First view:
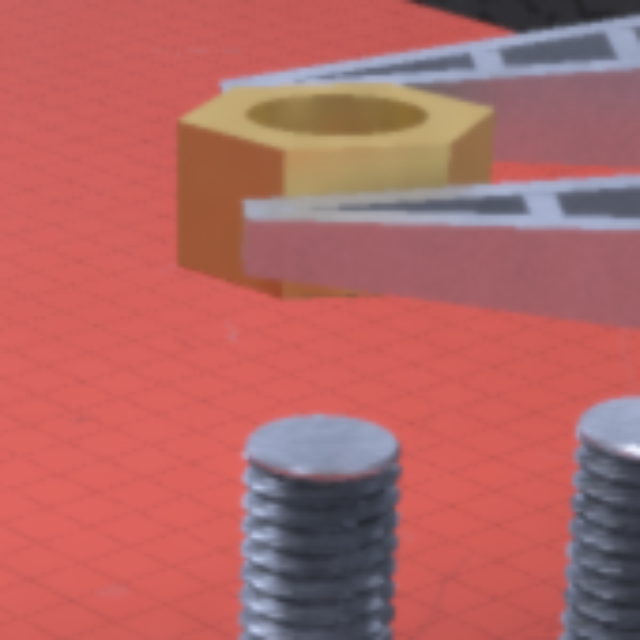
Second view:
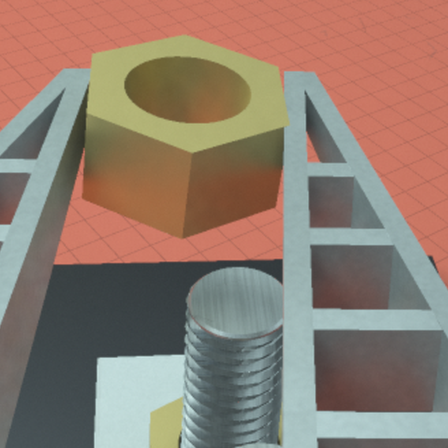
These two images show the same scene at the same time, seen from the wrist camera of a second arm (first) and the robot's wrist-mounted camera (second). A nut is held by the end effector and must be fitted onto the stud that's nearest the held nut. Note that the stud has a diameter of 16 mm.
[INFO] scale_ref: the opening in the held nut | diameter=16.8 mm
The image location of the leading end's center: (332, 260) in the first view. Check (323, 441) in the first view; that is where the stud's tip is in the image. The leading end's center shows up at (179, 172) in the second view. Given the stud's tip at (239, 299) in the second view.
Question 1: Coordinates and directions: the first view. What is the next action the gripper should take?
Tilt the nut's top 3.7 degrees toward the viewer, pivoting on its leading end. Shift the nut 9.7 mm away from the viewer. Then push it straight on.
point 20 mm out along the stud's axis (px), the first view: (331, 246)
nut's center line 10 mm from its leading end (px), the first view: (336, 153)
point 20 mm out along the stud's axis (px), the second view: (247, 190)
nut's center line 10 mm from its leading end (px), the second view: (185, 111)
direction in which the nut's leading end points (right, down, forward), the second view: [-0.15, 0.85, 0.50]
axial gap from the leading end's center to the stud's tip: 21.9 mm
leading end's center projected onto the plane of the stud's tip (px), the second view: (175, 291)
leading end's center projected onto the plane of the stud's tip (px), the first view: (324, 479)
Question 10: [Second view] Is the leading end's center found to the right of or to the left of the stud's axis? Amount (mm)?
9.6 mm left
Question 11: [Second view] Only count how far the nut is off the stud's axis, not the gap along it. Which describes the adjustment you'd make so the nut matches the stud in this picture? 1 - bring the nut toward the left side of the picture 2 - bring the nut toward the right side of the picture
2
